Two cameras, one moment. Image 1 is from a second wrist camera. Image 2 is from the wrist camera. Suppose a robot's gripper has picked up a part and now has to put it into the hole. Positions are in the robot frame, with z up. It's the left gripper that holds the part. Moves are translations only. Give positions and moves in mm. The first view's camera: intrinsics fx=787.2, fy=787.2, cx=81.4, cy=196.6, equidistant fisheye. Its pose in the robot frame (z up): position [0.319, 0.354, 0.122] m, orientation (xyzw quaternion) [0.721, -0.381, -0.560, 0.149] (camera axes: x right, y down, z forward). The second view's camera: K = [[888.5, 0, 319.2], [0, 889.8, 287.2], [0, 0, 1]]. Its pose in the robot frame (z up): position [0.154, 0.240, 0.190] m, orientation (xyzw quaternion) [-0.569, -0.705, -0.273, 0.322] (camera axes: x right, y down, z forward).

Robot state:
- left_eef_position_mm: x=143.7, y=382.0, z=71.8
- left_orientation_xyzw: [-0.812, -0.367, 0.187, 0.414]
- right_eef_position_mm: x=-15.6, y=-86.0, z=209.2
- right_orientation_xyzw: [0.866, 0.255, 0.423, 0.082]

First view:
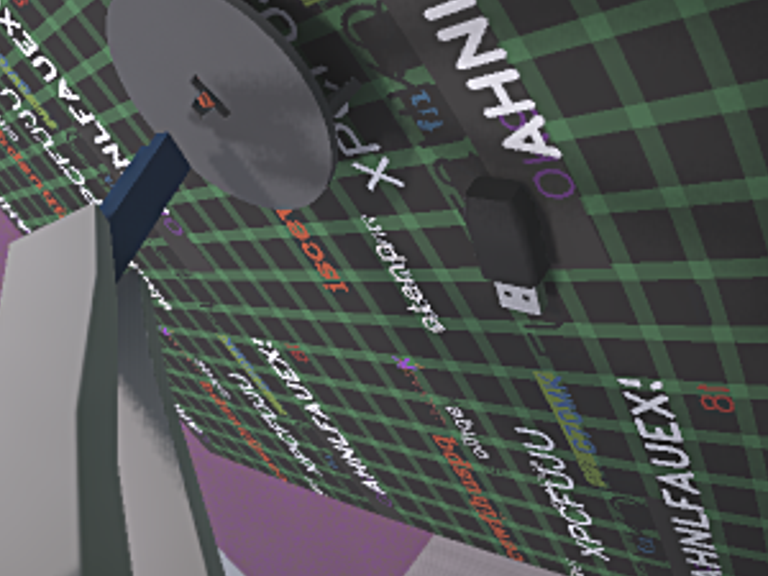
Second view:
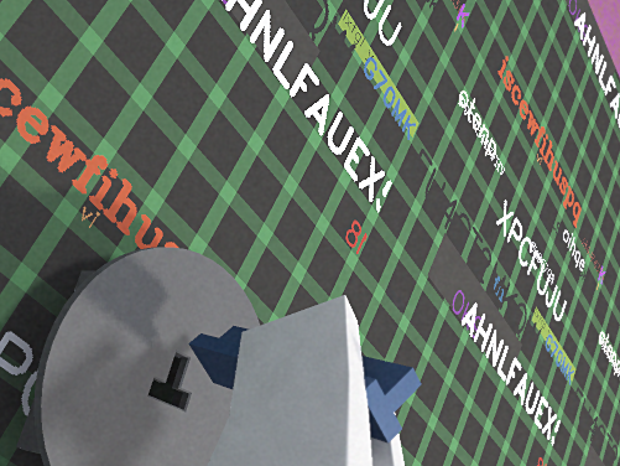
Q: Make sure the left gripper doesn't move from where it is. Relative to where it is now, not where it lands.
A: x=0.0, y=0.0, z=0.0
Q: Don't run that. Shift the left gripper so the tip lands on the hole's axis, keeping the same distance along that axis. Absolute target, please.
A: x=152.4, y=381.7, z=71.8
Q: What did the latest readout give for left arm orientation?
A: [-0.812, -0.367, 0.187, 0.414]
